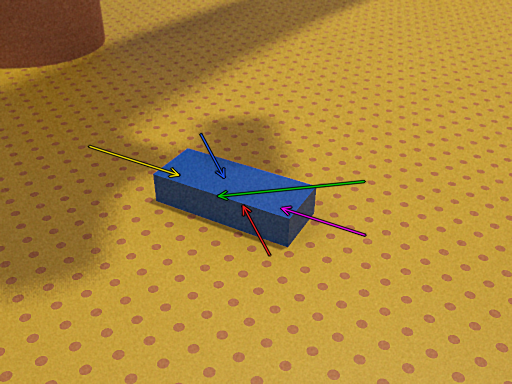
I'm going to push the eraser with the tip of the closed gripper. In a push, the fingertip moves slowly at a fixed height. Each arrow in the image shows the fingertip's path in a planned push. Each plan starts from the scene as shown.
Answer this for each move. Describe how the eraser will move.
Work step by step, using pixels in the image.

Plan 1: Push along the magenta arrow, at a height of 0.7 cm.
Center of mass: (233, 193)
Path: (364, 235) to (282, 208)
The line of the push goes through the center of mass.
That leaves almost no lever to turn it.
Answer: It slides along with almost no turn.

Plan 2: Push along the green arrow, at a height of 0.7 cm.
Center of mass: (233, 193)
Path: (364, 181) to (218, 196)
Looking along the push, its line passes 0.2 cm left of the center of mass.
The fingertip meets that side 50° from head-on, so it slides along it, and the force ends up left of the center of mass.
That turns it clockwise.
Answer: It slides, and turns clockwise by about 35° (seen from above).
